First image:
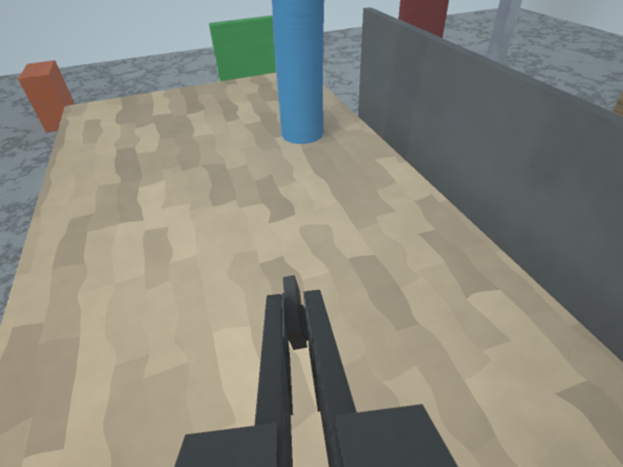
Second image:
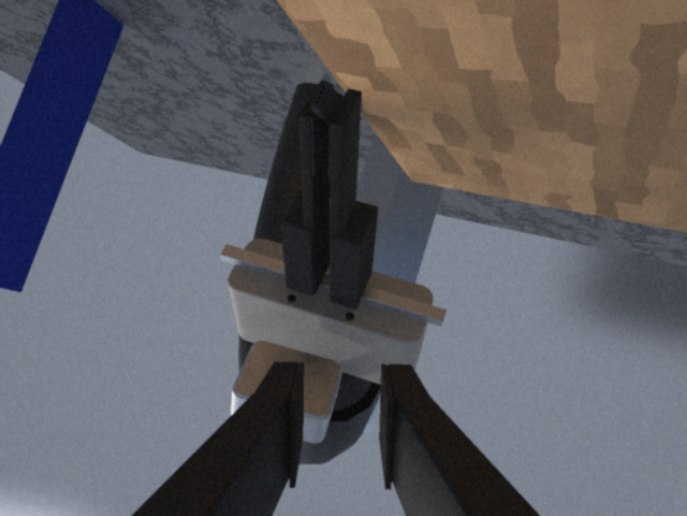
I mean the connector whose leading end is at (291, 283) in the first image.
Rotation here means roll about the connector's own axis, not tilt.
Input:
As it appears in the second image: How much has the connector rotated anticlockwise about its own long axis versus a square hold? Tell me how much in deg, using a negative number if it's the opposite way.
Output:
-8
